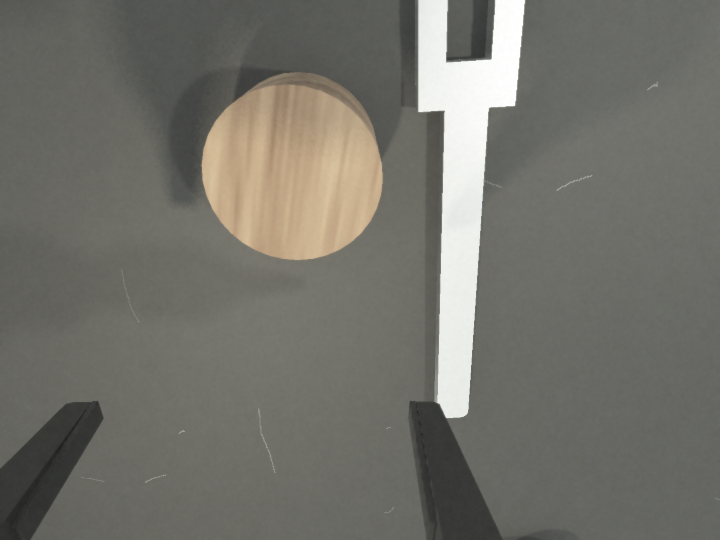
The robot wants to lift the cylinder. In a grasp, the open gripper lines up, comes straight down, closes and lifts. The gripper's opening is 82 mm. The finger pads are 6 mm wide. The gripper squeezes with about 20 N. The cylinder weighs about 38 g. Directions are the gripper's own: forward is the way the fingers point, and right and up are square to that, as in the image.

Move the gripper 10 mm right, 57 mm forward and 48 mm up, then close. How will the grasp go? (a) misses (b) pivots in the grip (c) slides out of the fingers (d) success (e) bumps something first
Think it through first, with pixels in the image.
Open fingertips: (177, 170) and (428, 173)
Their height above the table: 11 mm
Way in: clear.
The fingers overlap it by 20 mm from their tips.
Width at the pads: 50 mm
Once gripped, the pads press on it about 5° from head-on.
Weight: about 38 g
Center of mass: (298, 165), 4 mm horizontally from the middle of where it's gripped
The pads can hold that.
Answer: d
